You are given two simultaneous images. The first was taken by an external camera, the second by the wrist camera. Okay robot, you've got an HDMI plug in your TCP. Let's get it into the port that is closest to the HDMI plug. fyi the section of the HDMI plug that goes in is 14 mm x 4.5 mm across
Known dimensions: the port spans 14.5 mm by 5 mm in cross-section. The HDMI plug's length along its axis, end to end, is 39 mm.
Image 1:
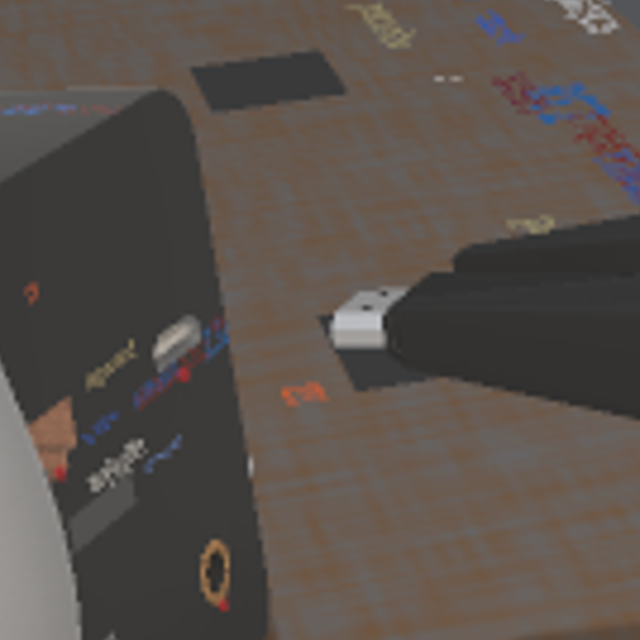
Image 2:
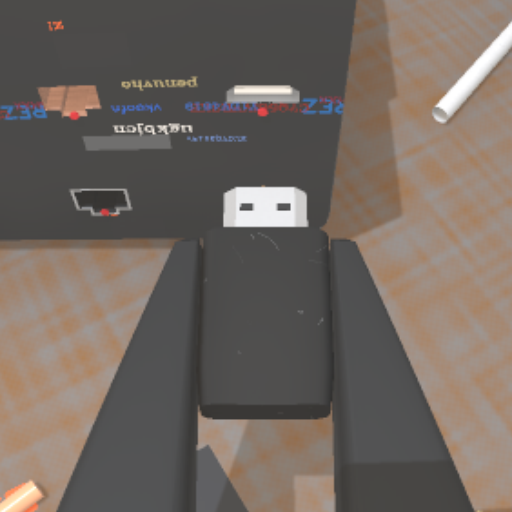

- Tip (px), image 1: (349, 315)
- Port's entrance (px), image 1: (176, 341)
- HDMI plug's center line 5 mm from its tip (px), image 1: (382, 315)
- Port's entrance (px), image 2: (262, 93)
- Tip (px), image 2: (265, 193)
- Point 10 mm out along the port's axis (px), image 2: (262, 132)
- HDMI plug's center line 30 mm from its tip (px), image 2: (265, 355)
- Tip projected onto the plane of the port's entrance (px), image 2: (265, 81)
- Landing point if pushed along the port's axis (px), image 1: (174, 316)
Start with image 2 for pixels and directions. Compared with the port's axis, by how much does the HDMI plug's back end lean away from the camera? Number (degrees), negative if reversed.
0
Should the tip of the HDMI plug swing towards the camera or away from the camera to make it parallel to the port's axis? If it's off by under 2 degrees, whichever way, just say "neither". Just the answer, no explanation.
neither
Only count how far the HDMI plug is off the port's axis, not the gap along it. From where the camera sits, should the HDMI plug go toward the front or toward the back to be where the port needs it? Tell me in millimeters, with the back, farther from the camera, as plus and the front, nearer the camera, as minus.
+4 mm
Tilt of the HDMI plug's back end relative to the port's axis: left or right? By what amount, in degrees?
0 degrees
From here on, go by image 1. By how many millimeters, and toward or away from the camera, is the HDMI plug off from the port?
1 mm toward the camera.
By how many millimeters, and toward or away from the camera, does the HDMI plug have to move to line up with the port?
1 mm away from the camera.
